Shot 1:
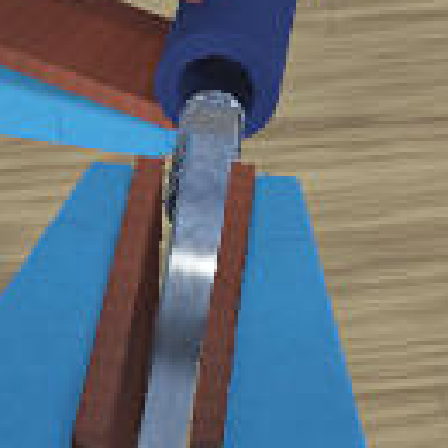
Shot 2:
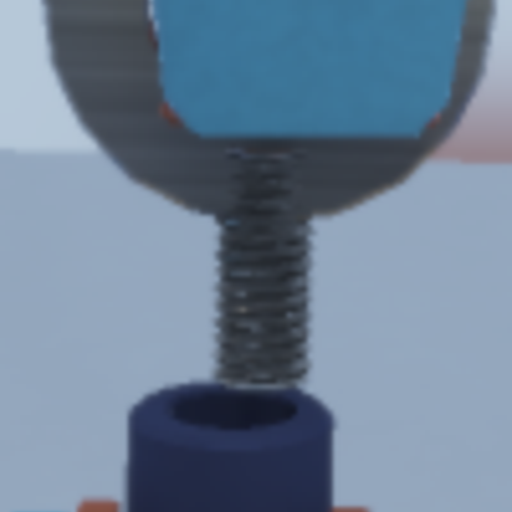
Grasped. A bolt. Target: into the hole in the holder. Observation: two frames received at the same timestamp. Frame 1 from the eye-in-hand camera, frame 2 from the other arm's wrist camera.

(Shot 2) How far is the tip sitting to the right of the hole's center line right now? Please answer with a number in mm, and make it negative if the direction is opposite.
1
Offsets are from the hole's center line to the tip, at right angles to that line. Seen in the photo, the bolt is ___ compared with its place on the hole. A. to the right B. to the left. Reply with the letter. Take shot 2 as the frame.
A
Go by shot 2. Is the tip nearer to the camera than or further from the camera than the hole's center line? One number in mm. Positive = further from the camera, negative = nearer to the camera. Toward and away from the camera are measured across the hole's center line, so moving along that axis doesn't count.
0
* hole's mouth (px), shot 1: (216, 90)
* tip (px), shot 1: (213, 116)
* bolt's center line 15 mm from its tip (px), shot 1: (192, 240)
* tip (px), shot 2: (261, 379)
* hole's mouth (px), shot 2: (231, 408)
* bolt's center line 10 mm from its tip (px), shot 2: (266, 171)
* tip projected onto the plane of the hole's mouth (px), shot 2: (260, 408)
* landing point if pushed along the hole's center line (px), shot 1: (215, 106)
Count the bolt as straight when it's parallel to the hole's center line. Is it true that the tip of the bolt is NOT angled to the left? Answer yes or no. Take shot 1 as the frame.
no
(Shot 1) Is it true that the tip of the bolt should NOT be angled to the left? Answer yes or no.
yes
